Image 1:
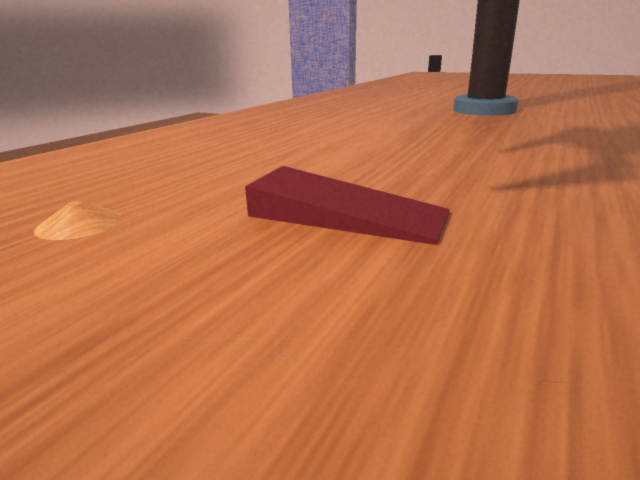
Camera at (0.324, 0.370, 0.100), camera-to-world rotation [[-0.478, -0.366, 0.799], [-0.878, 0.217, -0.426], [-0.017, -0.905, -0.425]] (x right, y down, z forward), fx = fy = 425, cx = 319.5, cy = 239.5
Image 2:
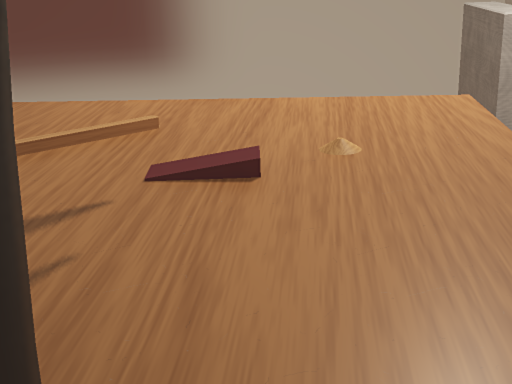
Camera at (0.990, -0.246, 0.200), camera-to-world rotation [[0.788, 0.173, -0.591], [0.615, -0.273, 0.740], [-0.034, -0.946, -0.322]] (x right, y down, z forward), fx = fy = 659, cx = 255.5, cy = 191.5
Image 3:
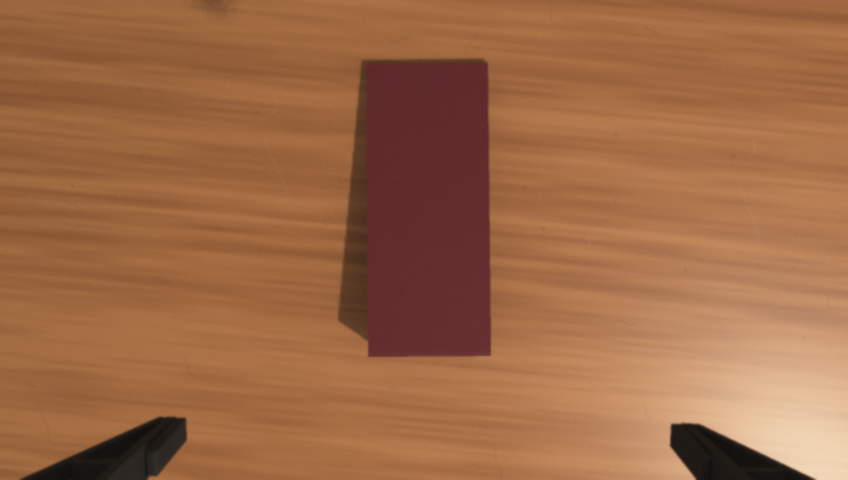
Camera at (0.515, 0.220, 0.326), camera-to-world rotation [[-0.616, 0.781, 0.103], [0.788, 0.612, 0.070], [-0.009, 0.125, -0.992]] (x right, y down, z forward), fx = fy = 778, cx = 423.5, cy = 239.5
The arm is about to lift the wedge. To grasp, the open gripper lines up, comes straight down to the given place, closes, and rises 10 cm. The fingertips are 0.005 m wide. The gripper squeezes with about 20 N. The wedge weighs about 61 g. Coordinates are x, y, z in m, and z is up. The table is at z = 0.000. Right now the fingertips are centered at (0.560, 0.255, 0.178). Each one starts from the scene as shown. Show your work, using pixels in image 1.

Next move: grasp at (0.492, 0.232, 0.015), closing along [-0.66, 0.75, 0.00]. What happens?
Open fingertips: (379, 252) and (412, 187)
Their height above the table: 0.015 m
Way in: clear.
Between the pads: nothing. They close 0.008 m short of it.
Answer: The fingers miss it, and close on air.

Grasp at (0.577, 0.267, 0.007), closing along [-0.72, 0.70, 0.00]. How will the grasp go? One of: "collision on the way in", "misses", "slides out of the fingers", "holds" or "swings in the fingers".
Open fingertips: (247, 221) and (299, 175)
Their height above the table: 0.007 m
Way in: clear.
The fingers overlap it by 0.013 m from their tips.
Width at the pads: 0.049 m
Once gripped, the pads press on it about 5° from head-on.
Weight: about 61 g
Center of mass: (326, 201), 0.036 m horizontally from the middle of where it's gripped
The pads can hold that.
Answer: holds

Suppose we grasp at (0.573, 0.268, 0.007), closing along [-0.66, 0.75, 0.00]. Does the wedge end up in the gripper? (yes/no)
Open fingertips: (243, 223) and (305, 177)
Their height above the table: 0.007 m
Way in: clear.
The fingers overlap it by 0.013 m from their tips.
Width at the pads: 0.049 m
Once gripped, the pads press on it head-on.
Weight: about 61 g
Center of mass: (326, 201), 0.034 m horizontally from the middle of where it's gripped
The pads can hold that.
Answer: yes

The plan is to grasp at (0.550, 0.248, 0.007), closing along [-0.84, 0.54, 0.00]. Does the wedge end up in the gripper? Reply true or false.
Open fingertips: (315, 232) and (325, 179)
Their height above the table: 0.007 m
Way in: clear.
The fingers overlap it by 0.009 m from their tips.
Width at the pads: 0.053 m
Once gripped, the pads press on it about 20° from head-on.
Weight: about 61 g
Center of mass: (326, 201), 0.005 m horizontally from the middle of where it's gripped
The pads can hold that.
Answer: true

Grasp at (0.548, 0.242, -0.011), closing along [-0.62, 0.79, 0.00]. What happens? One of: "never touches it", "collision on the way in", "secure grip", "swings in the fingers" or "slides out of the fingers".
Open fingertips: (300, 257) and (355, 203)
Their height above the table: -0.011 m
Way in: a finger hits the table at (358, 189).
Answer: collision on the way in
